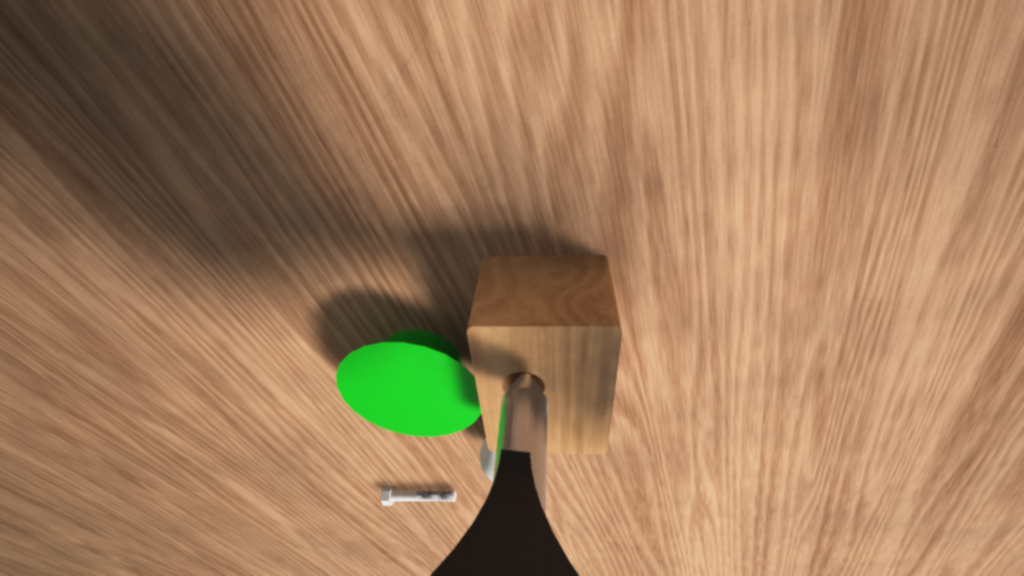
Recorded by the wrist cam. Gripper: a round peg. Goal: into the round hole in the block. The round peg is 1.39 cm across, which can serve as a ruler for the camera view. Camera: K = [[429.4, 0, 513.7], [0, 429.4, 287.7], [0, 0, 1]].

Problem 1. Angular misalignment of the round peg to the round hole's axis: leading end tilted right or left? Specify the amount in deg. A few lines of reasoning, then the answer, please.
Leading end at (526, 377)
20 mm back along its center line: (522, 437)
If it were straight, that would be at (522, 433)
The difference has a component of 0.1 px right
At about 3.6 px/mm, that's 0.1 / 3.6 = 0.0 mm
Its tail end leans asin(0.0 / 20) = 0° that way
=> 0 deg
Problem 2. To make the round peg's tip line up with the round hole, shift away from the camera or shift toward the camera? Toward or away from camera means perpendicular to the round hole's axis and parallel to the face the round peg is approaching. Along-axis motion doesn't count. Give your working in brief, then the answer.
Leading end at (526, 377), round hole at (523, 386)
Gap along the axis ≈ 1.6 mm
Pushed straight in, it lands at (526, 373)
Its miss has a component of 13.6 px toward the camera
Scale that way ≈ 2.03 px/mm
Offset = 13.6 / 2.03 = 6.7 mm
=> away
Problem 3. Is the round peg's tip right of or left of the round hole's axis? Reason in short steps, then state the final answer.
Leading end at (526, 377), round hole at (523, 386)
Gap along the axis ≈ 1.6 mm
Pushed straight in, it lands at (526, 373)
Its miss has a component of 2.3 px right
Scale that way ≈ 3.12 px/mm
Offset = 2.3 / 3.12 = 0.7 mm
=> right
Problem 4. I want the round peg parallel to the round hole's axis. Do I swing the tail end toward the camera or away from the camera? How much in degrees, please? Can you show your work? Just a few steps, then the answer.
If it were straight, the round peg would be seen about 50° from end-on
It's seen about 56° from end-on
Its tail end leans 56 - 50 = 6° away from the camera, so its leading end points toward the camera
=> 6 deg toward
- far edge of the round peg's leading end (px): (525, 380)
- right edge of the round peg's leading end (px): (532, 377)
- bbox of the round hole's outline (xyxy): [501, 372, 545, 400]
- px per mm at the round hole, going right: 3.1
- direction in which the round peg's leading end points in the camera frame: [0.07, -0.70, 0.71]
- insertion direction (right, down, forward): [0.07, -0.62, 0.78]
